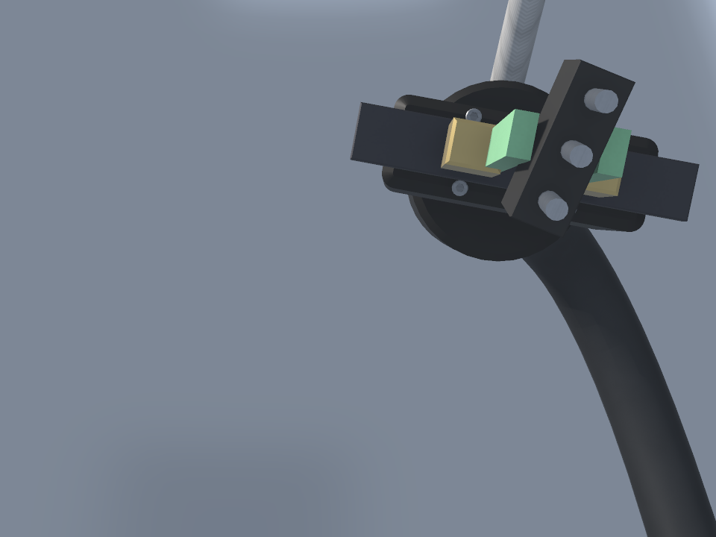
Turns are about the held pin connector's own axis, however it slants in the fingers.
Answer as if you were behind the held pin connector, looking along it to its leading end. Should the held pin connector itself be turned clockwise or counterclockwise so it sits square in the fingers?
clockwise
